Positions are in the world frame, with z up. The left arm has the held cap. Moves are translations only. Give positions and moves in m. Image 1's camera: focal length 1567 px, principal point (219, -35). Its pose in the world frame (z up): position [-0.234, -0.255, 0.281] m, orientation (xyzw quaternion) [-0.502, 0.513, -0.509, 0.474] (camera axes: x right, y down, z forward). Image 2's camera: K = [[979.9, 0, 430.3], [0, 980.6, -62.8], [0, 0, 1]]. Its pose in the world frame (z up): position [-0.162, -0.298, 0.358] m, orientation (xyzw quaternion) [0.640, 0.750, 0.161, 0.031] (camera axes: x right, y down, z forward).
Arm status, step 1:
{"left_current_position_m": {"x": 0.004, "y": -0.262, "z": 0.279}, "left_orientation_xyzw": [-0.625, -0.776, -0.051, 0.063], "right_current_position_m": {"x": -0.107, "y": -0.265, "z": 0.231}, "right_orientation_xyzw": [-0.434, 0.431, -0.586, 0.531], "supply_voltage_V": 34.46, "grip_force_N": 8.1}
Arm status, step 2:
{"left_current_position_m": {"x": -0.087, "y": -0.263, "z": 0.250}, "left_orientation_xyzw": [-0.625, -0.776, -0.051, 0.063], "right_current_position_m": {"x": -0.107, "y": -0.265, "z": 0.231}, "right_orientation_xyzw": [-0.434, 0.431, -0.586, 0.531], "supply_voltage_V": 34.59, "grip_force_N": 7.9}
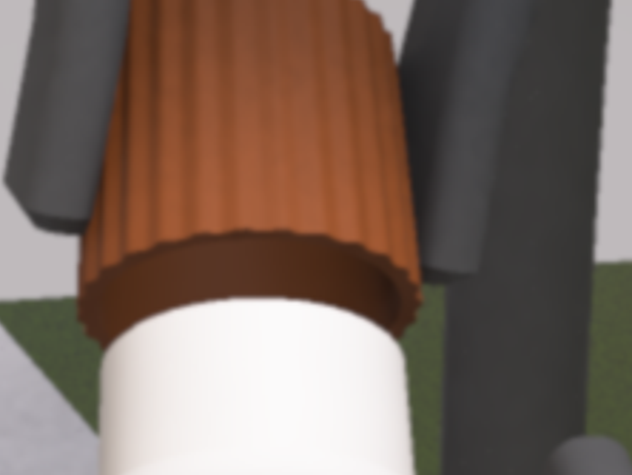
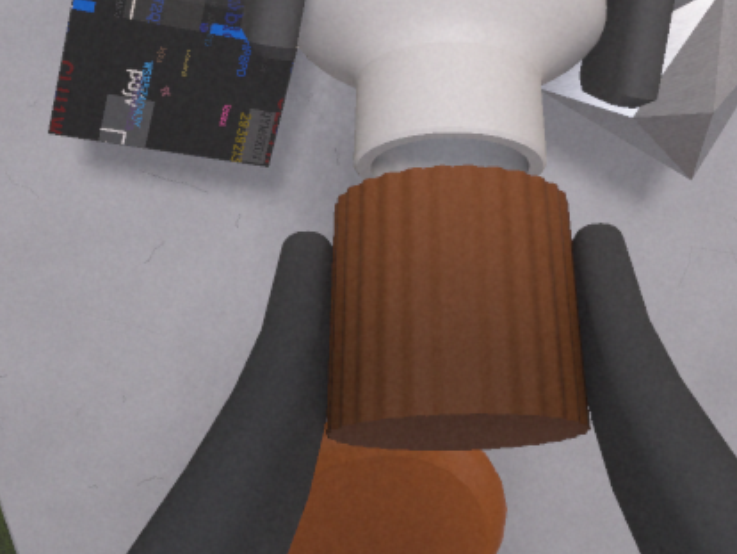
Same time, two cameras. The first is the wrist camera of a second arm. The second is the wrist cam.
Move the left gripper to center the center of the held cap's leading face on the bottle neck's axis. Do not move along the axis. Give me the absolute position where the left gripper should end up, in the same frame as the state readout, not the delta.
{"x": -0.087, "y": -0.263, "z": 0.250}
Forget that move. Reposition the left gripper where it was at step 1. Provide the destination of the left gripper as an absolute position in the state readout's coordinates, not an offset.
{"x": 0.004, "y": -0.262, "z": 0.279}
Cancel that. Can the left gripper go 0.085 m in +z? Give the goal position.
{"x": -0.087, "y": -0.263, "z": 0.335}
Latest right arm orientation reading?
[-0.434, 0.431, -0.586, 0.531]
